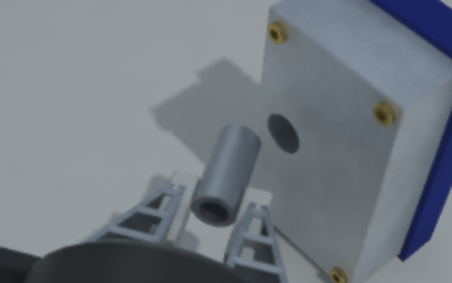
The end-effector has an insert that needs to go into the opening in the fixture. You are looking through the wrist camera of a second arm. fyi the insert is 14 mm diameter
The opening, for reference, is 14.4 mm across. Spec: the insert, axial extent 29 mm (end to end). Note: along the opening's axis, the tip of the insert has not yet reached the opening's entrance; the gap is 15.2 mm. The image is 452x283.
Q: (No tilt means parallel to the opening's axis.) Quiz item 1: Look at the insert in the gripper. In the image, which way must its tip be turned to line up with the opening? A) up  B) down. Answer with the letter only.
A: B
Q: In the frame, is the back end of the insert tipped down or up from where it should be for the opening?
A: down
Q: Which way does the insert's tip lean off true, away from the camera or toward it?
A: Away
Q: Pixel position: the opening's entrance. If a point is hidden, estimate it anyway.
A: (283, 133)
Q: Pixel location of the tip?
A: (239, 140)
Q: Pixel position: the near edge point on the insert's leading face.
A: (250, 129)
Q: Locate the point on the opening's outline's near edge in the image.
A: (293, 127)
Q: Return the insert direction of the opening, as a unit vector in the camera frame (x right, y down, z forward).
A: [0.75, -0.55, 0.38]
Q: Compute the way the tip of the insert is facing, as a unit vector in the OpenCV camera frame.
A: [0.27, -0.81, 0.52]
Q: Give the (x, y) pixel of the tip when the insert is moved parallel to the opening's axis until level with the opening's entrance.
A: (274, 118)
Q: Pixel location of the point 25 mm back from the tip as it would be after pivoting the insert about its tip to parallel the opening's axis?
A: (176, 180)
